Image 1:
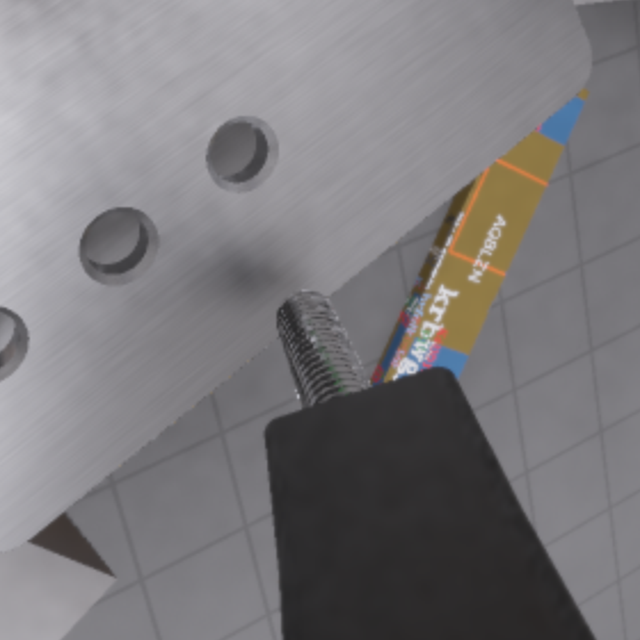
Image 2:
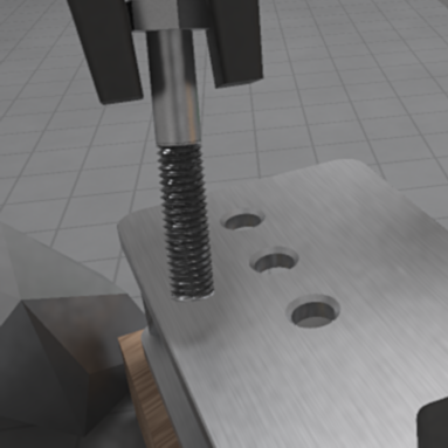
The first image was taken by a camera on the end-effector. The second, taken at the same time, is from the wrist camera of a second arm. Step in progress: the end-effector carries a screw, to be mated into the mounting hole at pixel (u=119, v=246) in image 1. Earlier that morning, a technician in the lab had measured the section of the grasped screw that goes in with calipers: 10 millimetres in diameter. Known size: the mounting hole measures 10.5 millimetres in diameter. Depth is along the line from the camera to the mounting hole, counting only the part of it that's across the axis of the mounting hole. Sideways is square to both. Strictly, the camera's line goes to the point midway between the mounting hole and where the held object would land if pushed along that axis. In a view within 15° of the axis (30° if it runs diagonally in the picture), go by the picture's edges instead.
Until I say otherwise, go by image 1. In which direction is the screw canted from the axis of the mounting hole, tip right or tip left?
right
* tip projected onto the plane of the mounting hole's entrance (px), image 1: x=278, y=293
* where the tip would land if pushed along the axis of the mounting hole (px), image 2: x=198, y=328
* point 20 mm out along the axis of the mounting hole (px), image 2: x=266, y=192
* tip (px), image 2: x=192, y=295
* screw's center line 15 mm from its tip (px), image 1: x=325, y=368
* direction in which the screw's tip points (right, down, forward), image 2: [0.05, 0.99, 0.15]
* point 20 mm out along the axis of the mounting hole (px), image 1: x=160, y=298
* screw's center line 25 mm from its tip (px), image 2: x=182, y=185
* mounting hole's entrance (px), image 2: x=274, y=259

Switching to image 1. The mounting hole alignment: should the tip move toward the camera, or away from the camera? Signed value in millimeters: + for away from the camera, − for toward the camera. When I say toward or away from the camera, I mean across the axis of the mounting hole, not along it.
-28

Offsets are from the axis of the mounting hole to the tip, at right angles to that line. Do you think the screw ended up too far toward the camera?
No
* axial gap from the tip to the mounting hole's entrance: 9 mm
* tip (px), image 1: x=305, y=317
